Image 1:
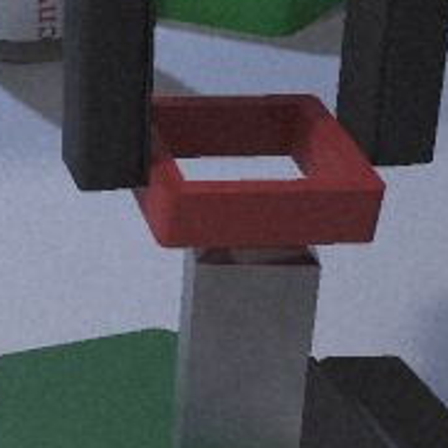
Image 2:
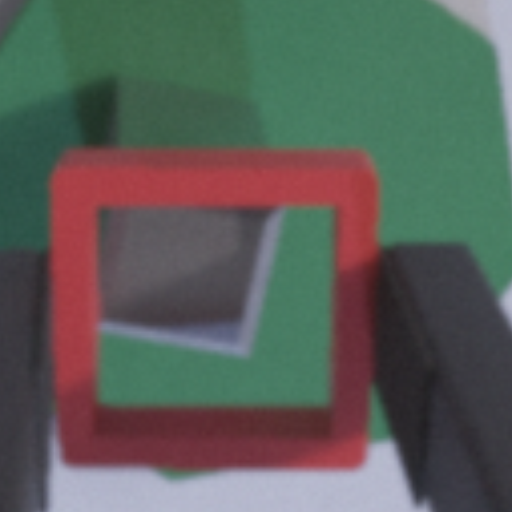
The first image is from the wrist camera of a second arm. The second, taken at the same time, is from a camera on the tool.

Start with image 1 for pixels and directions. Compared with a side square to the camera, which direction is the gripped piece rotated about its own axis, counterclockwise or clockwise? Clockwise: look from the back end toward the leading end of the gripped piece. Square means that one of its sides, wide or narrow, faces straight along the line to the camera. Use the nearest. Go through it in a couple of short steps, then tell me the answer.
Across its leading end, its midline runs from (133, 196) to (339, 191)
Square to the camera, that would run from (131, 179) to (345, 209)
So it's rolled about 21° counterclockwise
Answer: counterclockwise
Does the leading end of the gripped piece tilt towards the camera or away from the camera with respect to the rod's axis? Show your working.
If it were straight, the gripped piece would be seen about 66° from end-on
It's seen about 63° from end-on
Its back end leans 66 - 63 = 3° towards the camera, so its leading end points away from the camera
Answer: away
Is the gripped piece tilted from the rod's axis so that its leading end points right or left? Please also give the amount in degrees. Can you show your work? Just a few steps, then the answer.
Leading end at (236, 194)
10 mm back along its center line: (246, 140)
If it were straight, that would be at (241, 138)
The difference has a component of 4.6 px right
At about 6.29 px/mm, that's 4.6 / 6.29 = 0.7 mm
Its back end leans asin(0.7 / 10) = 4° that way, so its leading end points left
Answer: 4 deg left
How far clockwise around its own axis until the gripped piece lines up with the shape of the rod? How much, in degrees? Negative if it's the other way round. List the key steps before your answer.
Across its leading end, its midline runs from (133, 196) to (339, 191)
Matched to the rod, that would run from (130, 186) to (344, 201)
So it's rolled about 12° counterclockwise
Answer: 12
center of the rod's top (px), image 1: (252, 227)
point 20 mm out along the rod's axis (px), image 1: (263, 116)
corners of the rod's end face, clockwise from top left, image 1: (200, 206), (296, 207), (308, 249), (207, 247)
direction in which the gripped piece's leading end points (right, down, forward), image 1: [-0.01, 0.83, 0.55]
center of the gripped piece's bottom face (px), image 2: (214, 296)
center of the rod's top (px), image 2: (185, 272)
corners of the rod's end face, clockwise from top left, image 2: (131, 196), (267, 221), (237, 345), (106, 322)
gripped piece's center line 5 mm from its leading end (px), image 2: (214, 310)
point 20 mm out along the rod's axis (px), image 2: (192, 340)
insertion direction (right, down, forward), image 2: [0.02, -0.33, 0.94]
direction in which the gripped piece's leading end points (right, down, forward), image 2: [0.07, -0.27, 0.96]
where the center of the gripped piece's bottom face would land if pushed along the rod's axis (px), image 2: (211, 277)
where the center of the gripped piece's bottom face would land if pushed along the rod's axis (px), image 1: (233, 226)
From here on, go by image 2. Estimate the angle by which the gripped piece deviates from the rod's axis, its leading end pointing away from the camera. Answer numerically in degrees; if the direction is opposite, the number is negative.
4
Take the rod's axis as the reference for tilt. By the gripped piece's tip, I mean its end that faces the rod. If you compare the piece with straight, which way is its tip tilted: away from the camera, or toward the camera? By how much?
Away from the camera, 4 degrees
